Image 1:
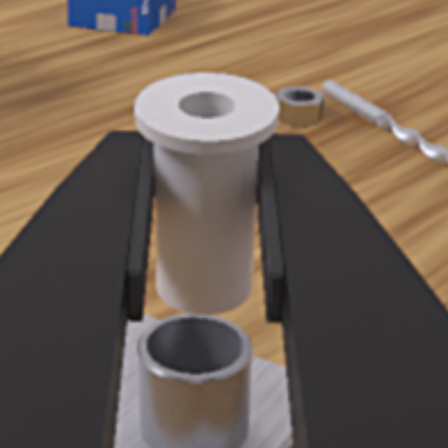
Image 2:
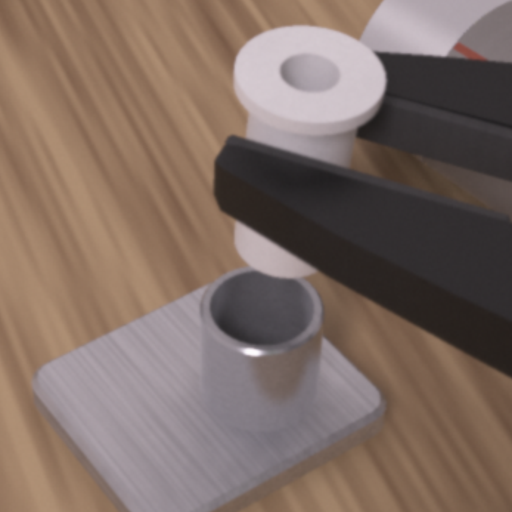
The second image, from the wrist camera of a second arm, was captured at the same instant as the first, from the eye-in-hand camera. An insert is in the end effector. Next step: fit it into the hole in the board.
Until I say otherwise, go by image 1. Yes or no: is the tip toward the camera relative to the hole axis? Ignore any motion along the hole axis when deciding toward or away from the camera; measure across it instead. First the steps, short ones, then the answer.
Image 1: tip at [204, 285], hole at [194, 344]
Image 2: tip at [284, 241], hole at [261, 307]
Let g be the gap along the axis, d the offset away from image 1's camera, and s the offset to the right in image 1
s ≈ 1.3 mm
In image 1 it looks 8.7 mm out along the axis: 0.8 g + 0.6 d = 8.7
In image 2 it looks 2.8 mm across the axis (right is positive): -0.94 d + 0.35 s = 2.8
Solving: g = 12.7 mm, d = -2.5 mm
Final answer: Yes

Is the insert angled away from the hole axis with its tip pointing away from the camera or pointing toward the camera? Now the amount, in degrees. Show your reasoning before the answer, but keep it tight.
Tip at [204, 285]
20 mm back along its center line: [205, 168]
If it were straight, that would be at [206, 163]
The difference has a component of 5.1 px toward the camera
At about 3.31 px/mm, that's 5.1 / 3.31 = 1.5 mm
Its tail end leans asin(1.5 / 20) = 4° that way, so its tip points away from the camera
Final answer: Away, 4°

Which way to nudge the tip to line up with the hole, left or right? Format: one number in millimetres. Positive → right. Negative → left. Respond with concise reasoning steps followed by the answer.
Tip at [204, 285], hole at [194, 344]
Gap along the axis ≈ 12.8 mm
Pushed straight in, it lands at [203, 354]
Its miss has a component of 8.7 px right
Scale that way ≈ 6.6 px/mm
Offset = 8.7 / 6.6 = 1.3 mm
Final answer: -1.3

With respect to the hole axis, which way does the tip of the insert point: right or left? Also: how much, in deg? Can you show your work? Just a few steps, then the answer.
Tip at [204, 285]
20 mm back along its center line: [205, 168]
If it were straight, that would be at [206, 163]
The difference has a component of 0.7 px left
At about 7.38 px/mm, that's 0.7 / 7.38 = 0.1 mm
Its tail end leans asin(0.1 / 20) = 0° that way
Final answer: 0°
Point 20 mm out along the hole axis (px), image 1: [196, 234]
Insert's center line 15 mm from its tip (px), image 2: [296, 160]
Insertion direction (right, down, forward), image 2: [0.04, 0.73, 0.68]
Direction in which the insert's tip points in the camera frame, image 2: [-0.03, 0.70, 0.71]
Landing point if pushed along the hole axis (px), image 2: [281, 306]
